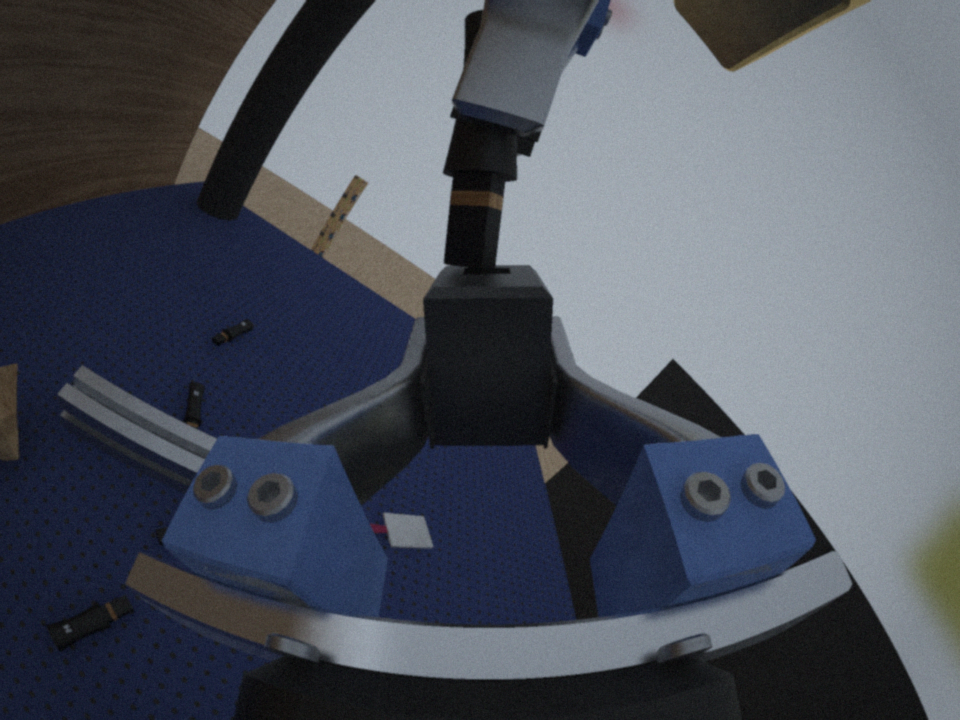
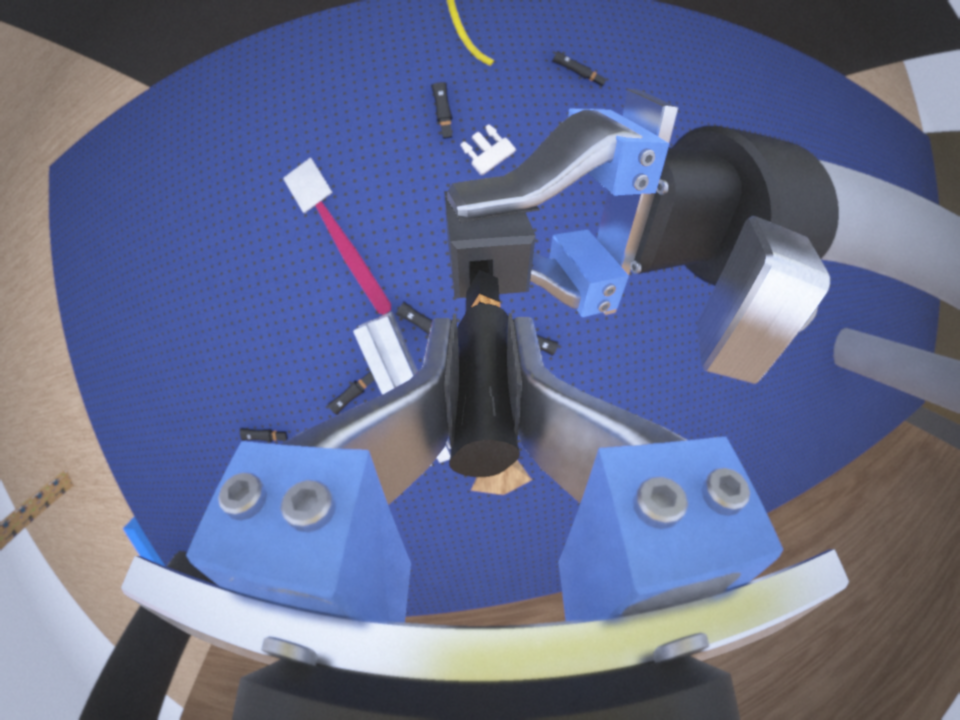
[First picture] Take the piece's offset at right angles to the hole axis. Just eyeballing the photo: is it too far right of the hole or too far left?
It's too far left.

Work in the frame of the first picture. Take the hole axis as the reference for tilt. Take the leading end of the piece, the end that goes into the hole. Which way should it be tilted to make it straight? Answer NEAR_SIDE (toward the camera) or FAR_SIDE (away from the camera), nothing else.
FAR_SIDE

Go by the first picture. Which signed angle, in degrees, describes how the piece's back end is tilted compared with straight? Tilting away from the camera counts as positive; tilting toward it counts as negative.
+7°

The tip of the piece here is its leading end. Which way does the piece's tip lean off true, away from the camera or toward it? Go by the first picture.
Toward

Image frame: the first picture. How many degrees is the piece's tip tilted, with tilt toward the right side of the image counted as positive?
-7°

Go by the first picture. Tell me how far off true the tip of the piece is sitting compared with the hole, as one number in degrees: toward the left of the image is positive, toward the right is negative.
7°

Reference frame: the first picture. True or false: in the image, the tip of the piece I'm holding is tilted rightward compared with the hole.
False
